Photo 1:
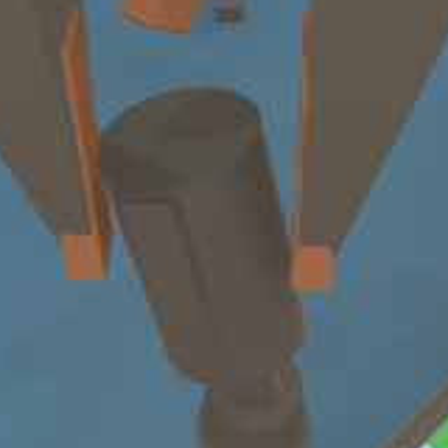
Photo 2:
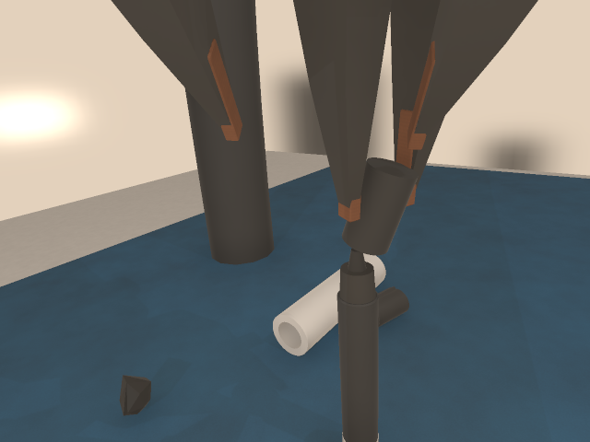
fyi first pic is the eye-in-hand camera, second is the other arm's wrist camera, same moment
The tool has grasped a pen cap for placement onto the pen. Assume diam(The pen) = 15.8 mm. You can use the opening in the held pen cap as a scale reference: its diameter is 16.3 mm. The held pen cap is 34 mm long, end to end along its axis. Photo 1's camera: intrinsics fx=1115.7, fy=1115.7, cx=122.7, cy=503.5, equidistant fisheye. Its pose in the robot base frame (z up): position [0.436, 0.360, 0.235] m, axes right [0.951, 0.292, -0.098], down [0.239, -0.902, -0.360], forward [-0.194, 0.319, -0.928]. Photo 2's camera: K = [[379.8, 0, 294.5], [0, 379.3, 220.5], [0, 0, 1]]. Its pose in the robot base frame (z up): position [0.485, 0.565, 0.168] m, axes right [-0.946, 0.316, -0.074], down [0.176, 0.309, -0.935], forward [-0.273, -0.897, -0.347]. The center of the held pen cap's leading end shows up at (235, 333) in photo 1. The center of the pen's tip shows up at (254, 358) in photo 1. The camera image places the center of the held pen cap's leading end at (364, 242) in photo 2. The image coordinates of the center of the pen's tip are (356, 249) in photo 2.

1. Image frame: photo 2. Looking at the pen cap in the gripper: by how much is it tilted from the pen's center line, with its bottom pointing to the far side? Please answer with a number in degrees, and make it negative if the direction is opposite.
+4

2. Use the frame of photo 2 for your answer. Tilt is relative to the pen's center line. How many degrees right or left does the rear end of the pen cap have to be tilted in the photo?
18° left.

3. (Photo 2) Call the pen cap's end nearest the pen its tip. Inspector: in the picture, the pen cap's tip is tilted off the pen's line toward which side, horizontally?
Left

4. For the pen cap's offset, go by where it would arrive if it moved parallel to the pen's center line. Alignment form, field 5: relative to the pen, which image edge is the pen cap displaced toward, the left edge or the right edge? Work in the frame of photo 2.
Right edge

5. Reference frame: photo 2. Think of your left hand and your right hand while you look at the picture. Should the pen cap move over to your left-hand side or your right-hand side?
It should move over to the left-hand side.
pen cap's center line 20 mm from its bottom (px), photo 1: (202, 222)
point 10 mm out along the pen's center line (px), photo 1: (255, 321)
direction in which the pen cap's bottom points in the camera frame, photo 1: [0.27, 0.59, 0.76]
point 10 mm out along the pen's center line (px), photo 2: (356, 227)
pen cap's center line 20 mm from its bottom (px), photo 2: (380, 199)
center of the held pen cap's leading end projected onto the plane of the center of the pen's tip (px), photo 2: (364, 249)
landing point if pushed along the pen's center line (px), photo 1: (235, 345)

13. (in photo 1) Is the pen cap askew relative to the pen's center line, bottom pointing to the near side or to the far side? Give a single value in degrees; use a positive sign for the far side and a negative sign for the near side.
-15

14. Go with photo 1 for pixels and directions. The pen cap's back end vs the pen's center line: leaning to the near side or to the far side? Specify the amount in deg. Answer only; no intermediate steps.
15° to the far side
